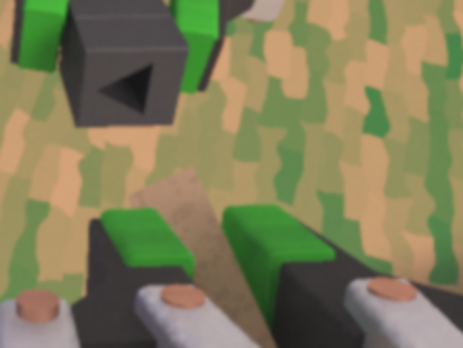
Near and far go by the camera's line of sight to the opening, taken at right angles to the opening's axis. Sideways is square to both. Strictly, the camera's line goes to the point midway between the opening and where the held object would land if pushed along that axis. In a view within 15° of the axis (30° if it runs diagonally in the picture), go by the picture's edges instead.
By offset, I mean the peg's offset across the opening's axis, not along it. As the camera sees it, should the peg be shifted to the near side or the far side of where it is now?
the near side
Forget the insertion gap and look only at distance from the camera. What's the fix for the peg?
Move it toward the camera.
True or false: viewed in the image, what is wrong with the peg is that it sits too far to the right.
False
